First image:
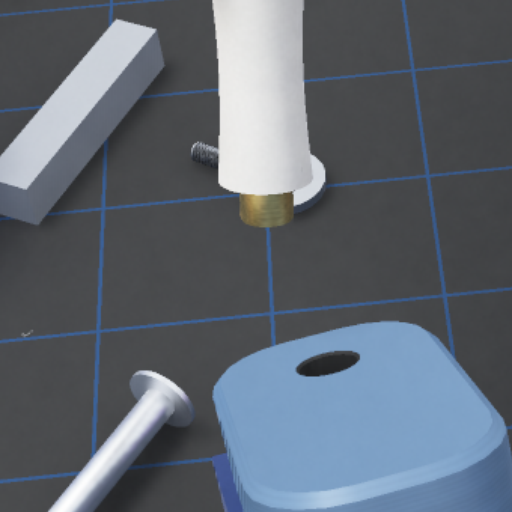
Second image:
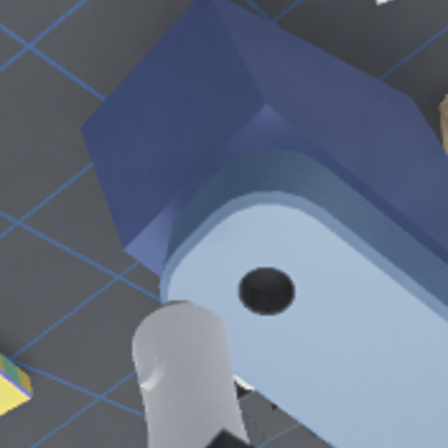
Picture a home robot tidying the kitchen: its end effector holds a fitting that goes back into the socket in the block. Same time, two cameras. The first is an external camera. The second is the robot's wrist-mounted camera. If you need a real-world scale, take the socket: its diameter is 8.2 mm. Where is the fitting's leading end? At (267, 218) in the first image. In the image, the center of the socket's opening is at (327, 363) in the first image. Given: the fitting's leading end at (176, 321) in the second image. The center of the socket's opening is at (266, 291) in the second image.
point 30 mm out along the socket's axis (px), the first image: (279, 150)
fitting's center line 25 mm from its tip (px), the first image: (259, 41)
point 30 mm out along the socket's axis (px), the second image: (257, 421)
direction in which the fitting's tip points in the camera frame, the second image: [-0.15, -0.38, 0.92]
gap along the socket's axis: 18.3 mm
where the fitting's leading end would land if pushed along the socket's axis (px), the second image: (189, 251)
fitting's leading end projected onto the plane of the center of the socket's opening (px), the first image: (295, 339)
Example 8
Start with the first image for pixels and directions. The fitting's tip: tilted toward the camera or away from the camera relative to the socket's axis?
away
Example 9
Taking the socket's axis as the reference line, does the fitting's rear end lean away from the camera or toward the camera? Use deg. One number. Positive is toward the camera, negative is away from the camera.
6
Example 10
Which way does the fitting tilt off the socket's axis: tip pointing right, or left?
left
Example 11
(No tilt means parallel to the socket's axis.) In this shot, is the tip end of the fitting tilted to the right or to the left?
It's tilted to the left.
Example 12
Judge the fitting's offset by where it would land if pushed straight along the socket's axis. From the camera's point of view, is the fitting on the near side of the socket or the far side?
The far side.
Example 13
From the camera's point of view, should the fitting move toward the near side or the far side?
Toward the near side.
